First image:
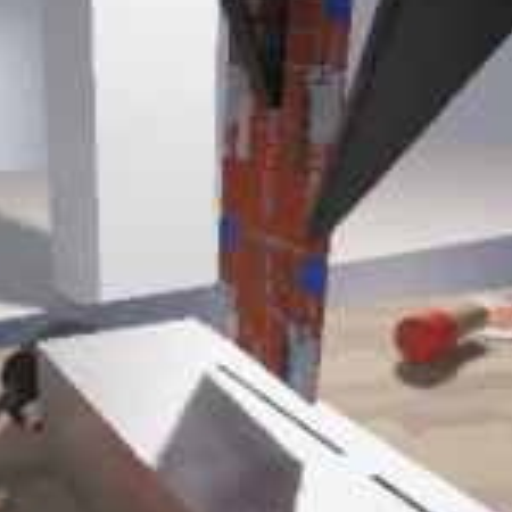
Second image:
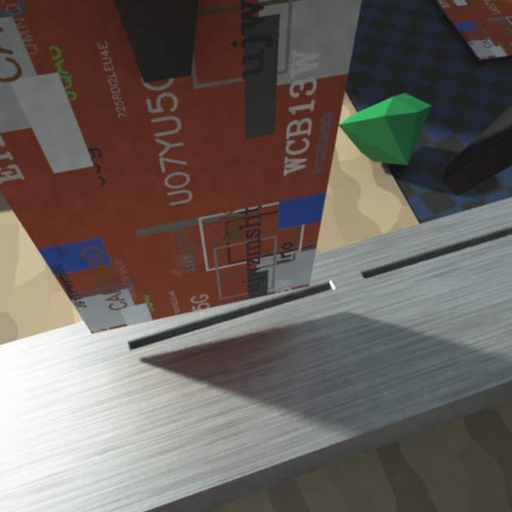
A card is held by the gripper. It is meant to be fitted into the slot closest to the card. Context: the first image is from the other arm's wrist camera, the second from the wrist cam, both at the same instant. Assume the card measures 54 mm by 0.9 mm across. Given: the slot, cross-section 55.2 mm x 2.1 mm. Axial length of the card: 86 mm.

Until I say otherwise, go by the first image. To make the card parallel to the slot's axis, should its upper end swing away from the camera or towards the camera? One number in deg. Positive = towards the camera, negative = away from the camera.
1

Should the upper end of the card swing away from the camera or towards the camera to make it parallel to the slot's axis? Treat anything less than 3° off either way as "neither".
neither

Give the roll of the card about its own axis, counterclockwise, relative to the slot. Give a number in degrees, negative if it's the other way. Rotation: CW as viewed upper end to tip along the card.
-5

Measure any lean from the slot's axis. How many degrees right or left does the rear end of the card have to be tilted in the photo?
2° left.

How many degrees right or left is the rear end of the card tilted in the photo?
2° right.

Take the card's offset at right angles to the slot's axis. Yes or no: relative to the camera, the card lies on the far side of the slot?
Yes

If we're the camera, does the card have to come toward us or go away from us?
toward us
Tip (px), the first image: (258, 364)
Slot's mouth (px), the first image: (273, 404)
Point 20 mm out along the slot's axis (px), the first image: (276, 323)
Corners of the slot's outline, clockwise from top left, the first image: (215, 366), (222, 365), (347, 453), (338, 455)
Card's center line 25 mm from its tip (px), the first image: (265, 263)
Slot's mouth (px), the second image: (234, 314)
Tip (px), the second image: (203, 308)
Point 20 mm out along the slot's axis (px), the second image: (231, 271)
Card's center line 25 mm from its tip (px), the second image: (190, 242)
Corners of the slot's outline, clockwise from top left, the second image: (130, 341), (329, 281), (332, 288), (131, 349)
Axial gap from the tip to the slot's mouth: 7.2 mm
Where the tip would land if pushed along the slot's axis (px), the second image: (205, 321)
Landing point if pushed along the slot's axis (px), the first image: (257, 392)

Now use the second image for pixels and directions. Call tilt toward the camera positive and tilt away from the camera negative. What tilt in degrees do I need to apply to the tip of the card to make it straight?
-2°
